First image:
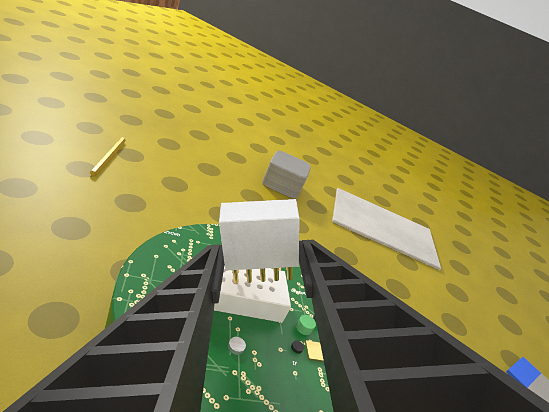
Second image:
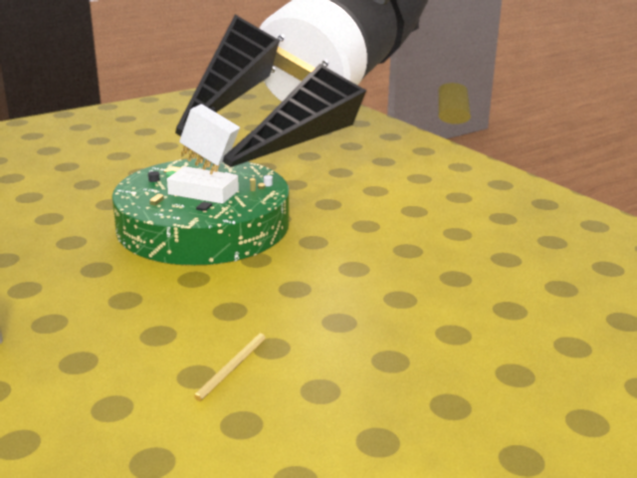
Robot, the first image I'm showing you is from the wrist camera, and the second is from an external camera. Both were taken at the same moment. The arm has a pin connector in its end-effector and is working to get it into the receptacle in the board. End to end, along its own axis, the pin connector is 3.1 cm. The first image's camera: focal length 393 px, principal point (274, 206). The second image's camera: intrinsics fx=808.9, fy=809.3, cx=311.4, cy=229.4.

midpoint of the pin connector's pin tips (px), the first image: (262, 275)
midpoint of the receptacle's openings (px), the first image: (247, 279)
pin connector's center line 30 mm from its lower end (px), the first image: (259, 212)
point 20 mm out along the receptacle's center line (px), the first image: (265, 241)
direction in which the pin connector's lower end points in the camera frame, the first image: [0.03, 0.82, 0.58]
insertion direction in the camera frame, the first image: [-0.36, 0.79, 0.49]
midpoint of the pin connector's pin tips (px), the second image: (198, 163)
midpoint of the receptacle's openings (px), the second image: (202, 176)
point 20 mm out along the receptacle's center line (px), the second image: (200, 143)
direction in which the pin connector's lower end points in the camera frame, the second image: [-0.38, 0.77, 0.51]
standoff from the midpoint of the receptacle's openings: 6.4 mm
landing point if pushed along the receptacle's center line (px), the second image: (199, 173)
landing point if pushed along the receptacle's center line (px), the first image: (257, 286)

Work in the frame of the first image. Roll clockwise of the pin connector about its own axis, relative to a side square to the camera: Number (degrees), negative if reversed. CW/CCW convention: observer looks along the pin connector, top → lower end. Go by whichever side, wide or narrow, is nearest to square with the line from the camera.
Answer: +1

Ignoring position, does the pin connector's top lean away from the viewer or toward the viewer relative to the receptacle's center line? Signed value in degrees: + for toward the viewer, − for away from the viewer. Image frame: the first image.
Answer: +10

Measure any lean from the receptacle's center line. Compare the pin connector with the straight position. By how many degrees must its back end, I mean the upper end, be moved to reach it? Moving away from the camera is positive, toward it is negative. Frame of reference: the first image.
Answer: +10°

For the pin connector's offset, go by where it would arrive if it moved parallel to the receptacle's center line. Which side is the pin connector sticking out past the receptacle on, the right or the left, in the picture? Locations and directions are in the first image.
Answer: right

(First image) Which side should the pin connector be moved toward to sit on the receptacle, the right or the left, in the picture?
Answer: left

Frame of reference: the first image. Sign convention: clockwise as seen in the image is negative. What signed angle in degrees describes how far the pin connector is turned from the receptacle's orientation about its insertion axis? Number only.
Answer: -3

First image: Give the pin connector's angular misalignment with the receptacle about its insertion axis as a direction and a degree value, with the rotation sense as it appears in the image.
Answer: clockwise 3 deg

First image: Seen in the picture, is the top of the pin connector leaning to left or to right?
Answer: left

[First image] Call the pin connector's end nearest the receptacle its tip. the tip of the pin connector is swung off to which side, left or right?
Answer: right

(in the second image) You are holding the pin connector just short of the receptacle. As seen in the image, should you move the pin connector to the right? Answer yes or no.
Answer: Yes

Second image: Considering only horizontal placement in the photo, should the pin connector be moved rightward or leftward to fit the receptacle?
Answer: It should be moved rightward.
